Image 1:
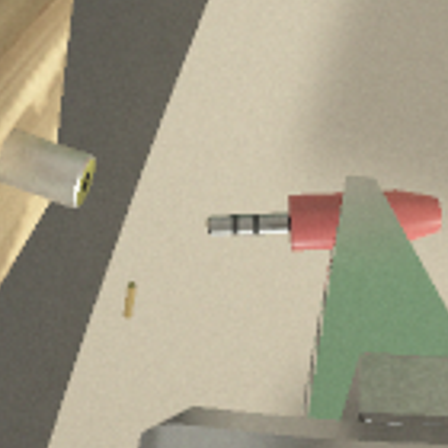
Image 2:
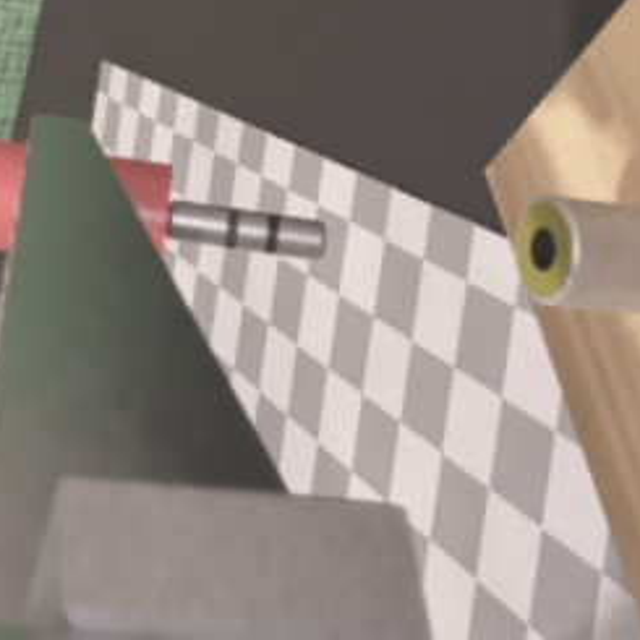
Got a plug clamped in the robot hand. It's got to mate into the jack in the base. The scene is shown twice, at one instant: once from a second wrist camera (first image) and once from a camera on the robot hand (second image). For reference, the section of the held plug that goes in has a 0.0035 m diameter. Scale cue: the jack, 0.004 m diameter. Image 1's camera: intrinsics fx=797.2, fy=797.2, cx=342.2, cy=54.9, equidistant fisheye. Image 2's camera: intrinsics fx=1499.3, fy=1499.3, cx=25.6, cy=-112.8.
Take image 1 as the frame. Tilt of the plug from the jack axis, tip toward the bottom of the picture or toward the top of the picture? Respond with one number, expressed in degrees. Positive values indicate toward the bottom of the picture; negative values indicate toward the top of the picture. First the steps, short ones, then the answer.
Tip at (207, 226)
30 mm back along its center line: (383, 217)
If it were straight, that would be at (377, 274)
The difference has a component of 56.5 px toward the top of the picture
At about 5.81 px/mm, that's 56.5 / 5.81 = 9.7 mm
Its back end leans asin(9.7 / 30) = 19° that way, so its tip points toward the bottom of the picture
Final answer: +19
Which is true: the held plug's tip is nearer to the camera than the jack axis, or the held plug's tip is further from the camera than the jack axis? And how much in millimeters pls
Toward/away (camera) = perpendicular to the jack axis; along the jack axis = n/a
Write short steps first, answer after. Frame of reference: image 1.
Image 1: tip at (207, 226), jack at (85, 182)
Image 2: tip at (324, 241), jack at (543, 249)
Let g be the gap along the axis, d the offset away from image 1's camera, and s the offset downward in image 1
s ≈ 0.8 mm
In image 1 it looks 21.7 mm out along the axis: 0.98 g + 0.21 d = 21.7
In image 2 it looks 1.2 mm across the axis (down is positive): -0.99 d + 0.13 s = 1.2
Solving: g = 22.4 mm, d = -1.1 mm
Final answer: nearer, 1.1 mm
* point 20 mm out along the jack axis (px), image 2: (346, 229)
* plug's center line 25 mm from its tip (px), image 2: (42, 200)
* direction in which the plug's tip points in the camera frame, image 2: [0.99, 0.13, -0.08]
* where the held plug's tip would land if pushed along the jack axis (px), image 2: (547, 263)
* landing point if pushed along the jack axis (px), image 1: (82, 186)
